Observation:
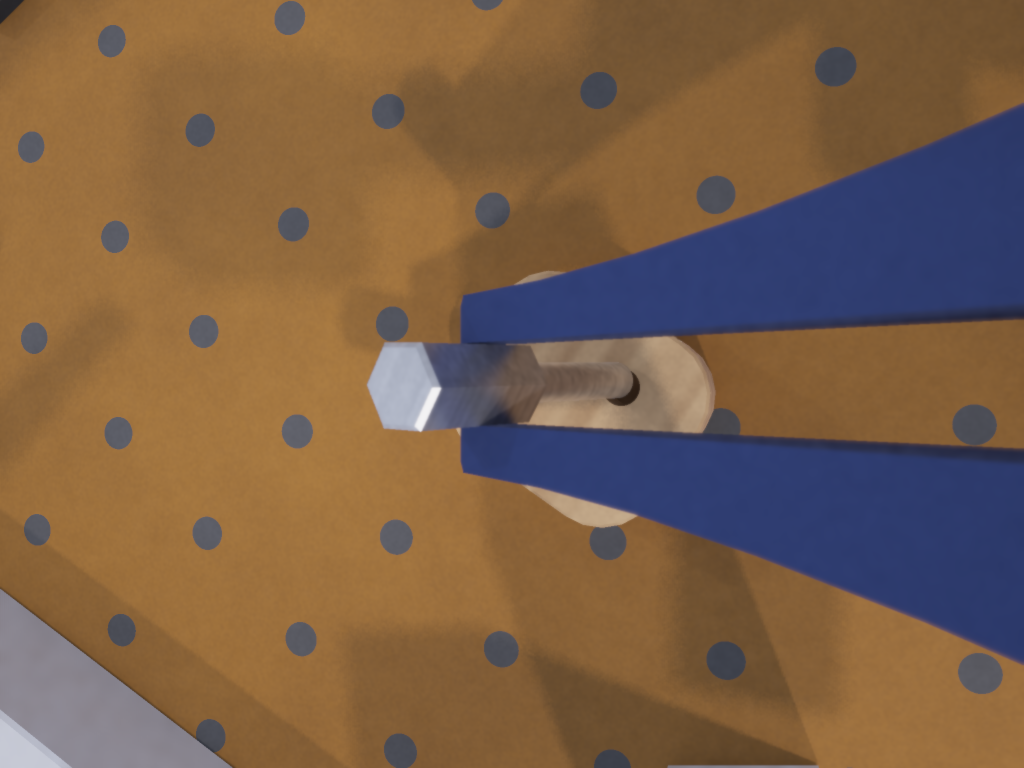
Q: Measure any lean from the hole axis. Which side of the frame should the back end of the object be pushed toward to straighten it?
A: Right
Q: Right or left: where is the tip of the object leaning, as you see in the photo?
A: right
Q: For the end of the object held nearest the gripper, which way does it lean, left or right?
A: left
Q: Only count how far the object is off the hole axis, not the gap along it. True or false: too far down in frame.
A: False
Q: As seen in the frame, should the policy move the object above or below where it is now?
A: Below
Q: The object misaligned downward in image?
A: No
